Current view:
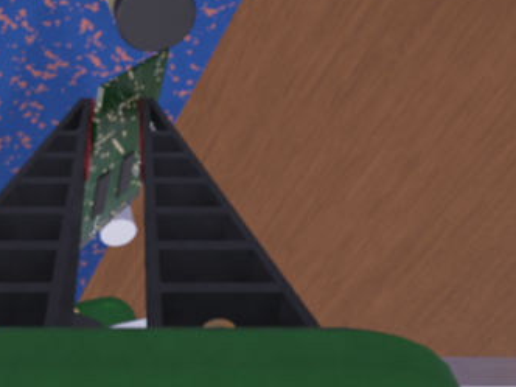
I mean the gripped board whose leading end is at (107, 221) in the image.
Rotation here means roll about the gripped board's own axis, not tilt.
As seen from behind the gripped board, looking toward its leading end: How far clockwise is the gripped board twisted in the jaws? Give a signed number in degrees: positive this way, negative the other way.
+30
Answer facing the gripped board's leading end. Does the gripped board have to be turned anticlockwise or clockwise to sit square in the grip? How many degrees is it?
clockwise, 30 degrees
